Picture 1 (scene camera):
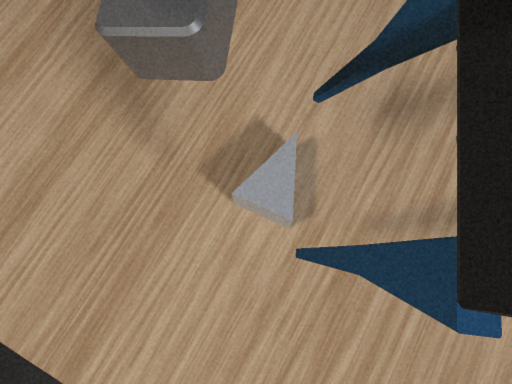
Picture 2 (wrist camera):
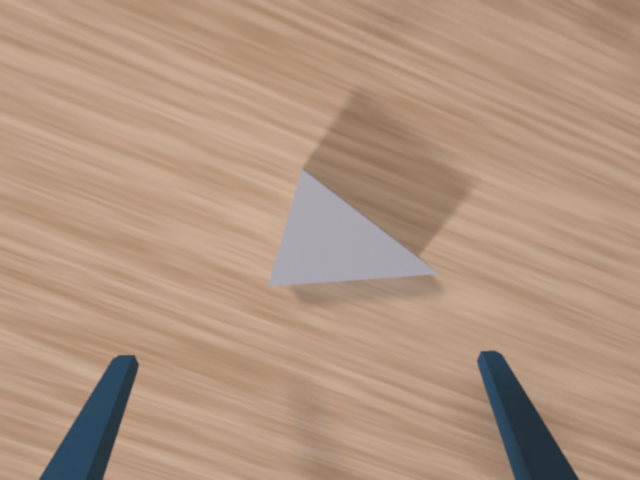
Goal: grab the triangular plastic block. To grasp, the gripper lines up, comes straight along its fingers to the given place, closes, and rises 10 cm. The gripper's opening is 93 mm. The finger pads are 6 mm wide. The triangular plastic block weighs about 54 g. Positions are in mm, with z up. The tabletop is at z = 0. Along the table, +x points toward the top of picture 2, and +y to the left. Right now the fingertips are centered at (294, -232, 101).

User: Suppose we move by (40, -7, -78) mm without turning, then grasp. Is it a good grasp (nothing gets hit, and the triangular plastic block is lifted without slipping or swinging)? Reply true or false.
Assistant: false

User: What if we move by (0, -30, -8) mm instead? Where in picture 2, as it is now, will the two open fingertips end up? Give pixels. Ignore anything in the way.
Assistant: (253, 346) and (570, 342)

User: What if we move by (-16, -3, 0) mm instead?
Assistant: (151, 412) and (485, 407)

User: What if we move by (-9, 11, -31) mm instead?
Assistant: (141, 342) and (410, 339)

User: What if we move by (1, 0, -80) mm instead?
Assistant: (205, 275) and (411, 274)

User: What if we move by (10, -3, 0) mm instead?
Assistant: (146, 323) and (494, 320)

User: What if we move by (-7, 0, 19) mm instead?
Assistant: (106, 425) and (508, 419)

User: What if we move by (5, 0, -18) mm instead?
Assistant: (158, 317) and (458, 314)
